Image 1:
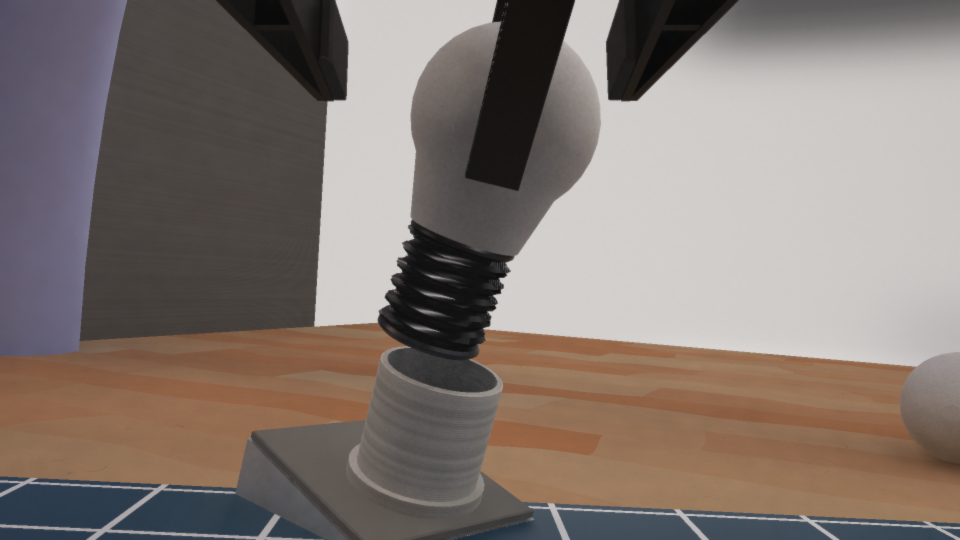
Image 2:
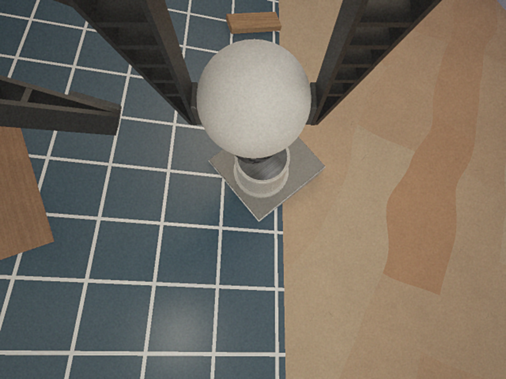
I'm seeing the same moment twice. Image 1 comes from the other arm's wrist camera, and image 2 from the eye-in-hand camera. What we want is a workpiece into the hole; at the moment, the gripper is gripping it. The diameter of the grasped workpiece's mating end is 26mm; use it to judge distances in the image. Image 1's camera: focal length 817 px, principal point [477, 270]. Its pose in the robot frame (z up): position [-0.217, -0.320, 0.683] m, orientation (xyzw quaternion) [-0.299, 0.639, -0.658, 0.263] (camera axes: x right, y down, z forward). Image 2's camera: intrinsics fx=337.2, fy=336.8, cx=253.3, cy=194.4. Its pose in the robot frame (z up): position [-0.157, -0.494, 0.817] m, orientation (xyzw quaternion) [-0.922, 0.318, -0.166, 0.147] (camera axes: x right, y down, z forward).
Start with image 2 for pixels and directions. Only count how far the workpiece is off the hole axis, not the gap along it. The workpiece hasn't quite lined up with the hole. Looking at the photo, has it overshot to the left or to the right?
It has overshot to the left.
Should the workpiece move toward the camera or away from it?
toward
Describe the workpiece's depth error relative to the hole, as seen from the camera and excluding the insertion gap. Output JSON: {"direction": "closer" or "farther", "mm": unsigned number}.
{"direction": "farther", "mm": 5}
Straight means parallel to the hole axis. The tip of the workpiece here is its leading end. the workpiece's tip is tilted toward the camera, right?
no
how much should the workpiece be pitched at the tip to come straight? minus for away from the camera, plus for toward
+6°
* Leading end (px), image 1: [427, 338]
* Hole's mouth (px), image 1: [442, 369]
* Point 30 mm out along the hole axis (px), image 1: [472, 250]
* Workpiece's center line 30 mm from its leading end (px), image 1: [470, 218]
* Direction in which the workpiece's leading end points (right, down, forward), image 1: [-0.33, 0.92, 0.18]
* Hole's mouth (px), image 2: [262, 156]
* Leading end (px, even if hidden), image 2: [253, 141]
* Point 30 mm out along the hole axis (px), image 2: [263, 134]
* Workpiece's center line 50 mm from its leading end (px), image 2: [253, 104]
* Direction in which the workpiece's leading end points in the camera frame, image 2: [0.00, 0.12, 0.99]
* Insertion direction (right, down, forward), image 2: [0.00, 0.21, 0.98]
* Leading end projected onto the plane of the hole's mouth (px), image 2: [253, 146]
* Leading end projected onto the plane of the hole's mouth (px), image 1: [419, 370]
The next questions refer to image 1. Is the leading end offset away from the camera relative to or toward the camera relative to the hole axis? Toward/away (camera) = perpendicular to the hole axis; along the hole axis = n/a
Toward
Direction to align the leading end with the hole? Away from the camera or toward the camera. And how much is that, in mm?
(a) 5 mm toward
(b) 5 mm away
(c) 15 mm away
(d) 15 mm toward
b
